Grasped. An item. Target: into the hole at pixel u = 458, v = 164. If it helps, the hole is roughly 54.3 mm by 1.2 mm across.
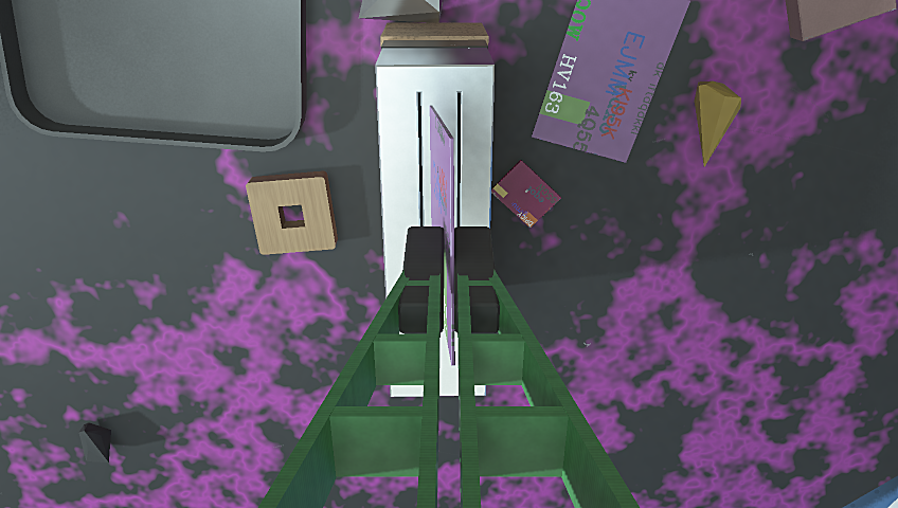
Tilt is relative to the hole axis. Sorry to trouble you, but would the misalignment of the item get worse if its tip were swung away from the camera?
Yes
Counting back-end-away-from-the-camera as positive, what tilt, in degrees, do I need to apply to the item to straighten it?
8.1 degrees
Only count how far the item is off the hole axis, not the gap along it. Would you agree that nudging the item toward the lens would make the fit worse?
Yes
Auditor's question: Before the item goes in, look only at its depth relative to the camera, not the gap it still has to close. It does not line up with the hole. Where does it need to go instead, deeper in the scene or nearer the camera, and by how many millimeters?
Deeper in the scene, 2 mm
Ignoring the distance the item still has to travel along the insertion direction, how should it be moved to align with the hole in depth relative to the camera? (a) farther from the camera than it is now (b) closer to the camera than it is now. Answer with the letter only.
a
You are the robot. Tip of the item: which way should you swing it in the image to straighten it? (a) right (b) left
a
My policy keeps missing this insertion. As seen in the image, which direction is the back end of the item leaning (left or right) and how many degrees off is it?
Right, 3.7 degrees
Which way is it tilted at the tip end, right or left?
left
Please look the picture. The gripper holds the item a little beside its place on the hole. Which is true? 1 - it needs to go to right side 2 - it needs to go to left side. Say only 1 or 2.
1
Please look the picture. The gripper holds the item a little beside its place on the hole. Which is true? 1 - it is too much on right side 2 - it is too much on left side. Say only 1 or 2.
2
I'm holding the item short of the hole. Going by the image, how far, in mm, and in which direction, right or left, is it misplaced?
10 mm, left
